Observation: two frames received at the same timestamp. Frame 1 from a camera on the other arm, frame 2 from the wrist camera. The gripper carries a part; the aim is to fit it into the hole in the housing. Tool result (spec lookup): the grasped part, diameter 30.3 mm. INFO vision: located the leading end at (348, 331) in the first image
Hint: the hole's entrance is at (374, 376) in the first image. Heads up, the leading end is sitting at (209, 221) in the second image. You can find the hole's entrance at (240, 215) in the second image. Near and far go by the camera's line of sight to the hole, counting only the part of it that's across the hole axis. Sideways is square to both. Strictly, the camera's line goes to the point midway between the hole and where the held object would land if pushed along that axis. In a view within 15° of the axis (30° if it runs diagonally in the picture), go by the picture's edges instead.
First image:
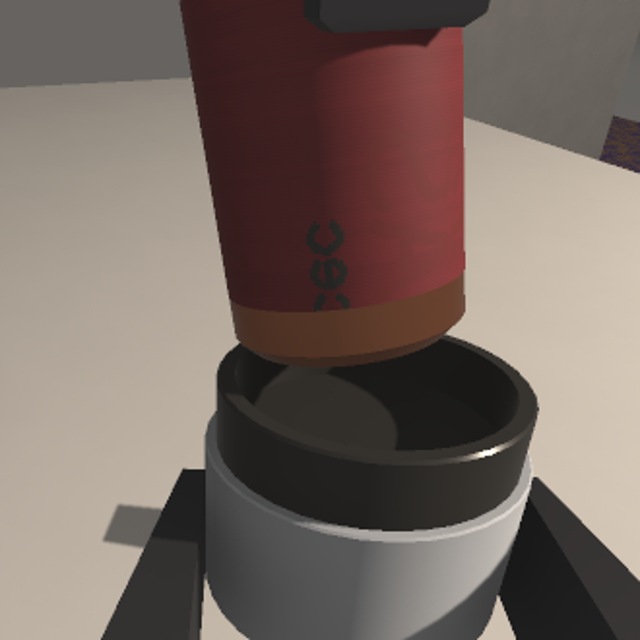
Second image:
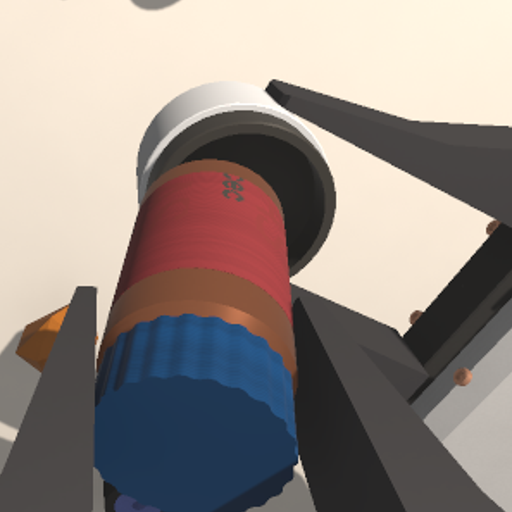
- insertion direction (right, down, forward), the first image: [-0.04, 0.84, 0.54]
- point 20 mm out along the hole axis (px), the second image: (258, 257)
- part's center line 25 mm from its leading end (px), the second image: (202, 291)
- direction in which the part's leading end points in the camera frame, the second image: [0.18, -0.58, 0.79]
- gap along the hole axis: 4 mm
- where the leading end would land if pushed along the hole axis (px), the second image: (207, 214)
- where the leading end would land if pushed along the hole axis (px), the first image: (345, 355)
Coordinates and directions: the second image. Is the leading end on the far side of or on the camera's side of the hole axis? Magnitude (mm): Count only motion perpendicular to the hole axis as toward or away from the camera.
3 mm to the camera's side
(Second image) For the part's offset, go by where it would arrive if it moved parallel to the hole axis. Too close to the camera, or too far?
Too close.
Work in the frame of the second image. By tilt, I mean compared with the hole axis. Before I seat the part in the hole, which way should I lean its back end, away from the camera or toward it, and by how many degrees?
Toward the camera, by 3 degrees.
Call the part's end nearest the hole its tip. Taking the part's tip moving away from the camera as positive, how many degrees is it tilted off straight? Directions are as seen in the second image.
-3°
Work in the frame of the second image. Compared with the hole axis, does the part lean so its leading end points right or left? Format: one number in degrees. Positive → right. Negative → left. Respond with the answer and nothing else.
+11
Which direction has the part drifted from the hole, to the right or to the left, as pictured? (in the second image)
It has drifted to the left.
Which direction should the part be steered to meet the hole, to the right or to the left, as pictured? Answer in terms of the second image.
It should be steered to the right.
